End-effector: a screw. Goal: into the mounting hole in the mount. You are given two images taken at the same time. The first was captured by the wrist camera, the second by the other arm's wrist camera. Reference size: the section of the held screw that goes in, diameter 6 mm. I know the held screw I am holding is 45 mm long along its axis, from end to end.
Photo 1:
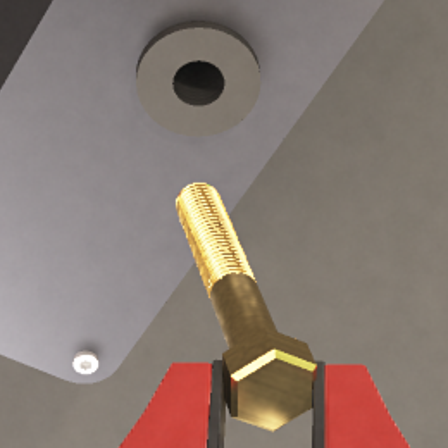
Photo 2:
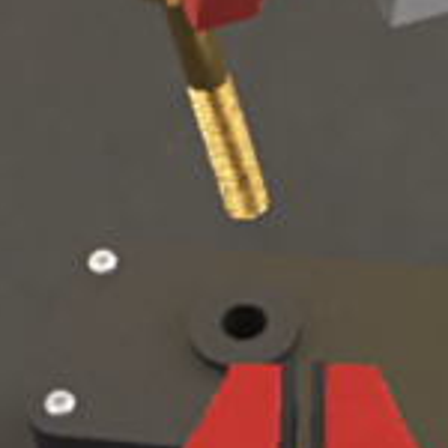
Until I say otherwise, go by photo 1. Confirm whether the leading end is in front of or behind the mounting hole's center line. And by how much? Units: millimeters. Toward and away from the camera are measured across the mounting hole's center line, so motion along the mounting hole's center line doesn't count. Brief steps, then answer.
Photo 1: leading end at (197, 201), mounting hole at (198, 83)
Photo 2: leading end at (247, 206), mounting hole at (244, 321)
Let g be the gap along the axis, d the offset away from photo 1's camera, and s the offset to the right in photo 1
s ≈ -1.4 mm
In photo 1 it looks 15.3 mm out along the axis: 0.5 g + 0.87 d + 0.01 s = 15.3
In photo 2 it looks 2.4 mm across the axis (right is positive): 0.94 d - 0.33 s = 2.4
Solving: g = 27.0 mm, d = 2.1 mm
Final answer: 2.1 mm behind

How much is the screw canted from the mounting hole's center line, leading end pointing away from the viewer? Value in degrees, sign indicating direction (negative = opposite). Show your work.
If it were straight, the screw would be seen about 35° from end-on
It's seen about 29° from end-on
Its back end leans 35 - 29 = 6° toward the viewer, so its leading end points away from the viewer
Final answer: 6

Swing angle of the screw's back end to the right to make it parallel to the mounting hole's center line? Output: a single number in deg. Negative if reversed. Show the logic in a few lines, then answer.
Leading end at (197, 201)
30 mm back along its center line: (245, 321)
If it were straight, that would be at (207, 348)
The difference has a component of 39.9 px to the right
At about 8.7 px/mm, that's 39.9 / 8.7 = 4.6 mm
Its back end leans asin(4.6 / 30) = 9° that way, so its leading end points to the left
Final answer: -9

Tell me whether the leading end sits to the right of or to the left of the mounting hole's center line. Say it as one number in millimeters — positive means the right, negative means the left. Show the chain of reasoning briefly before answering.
Leading end at (197, 201), mounting hole at (198, 83)
Gap along the axis ≈ 26.9 mm
Pushed straight in, it lands at (190, 96)
Its miss has a component of 9.7 px to the left
Scale that way ≈ 6.91 px/mm
Offset = 9.7 / 6.91 = 1.4 mm
Final answer: -1.4

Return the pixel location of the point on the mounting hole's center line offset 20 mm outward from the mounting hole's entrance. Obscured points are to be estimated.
(204, 158)

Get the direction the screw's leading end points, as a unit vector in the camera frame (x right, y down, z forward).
[-0.25, -0.52, 0.82]

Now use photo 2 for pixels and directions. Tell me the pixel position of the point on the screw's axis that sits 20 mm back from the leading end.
(214, 99)

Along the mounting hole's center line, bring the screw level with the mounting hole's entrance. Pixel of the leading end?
(260, 323)
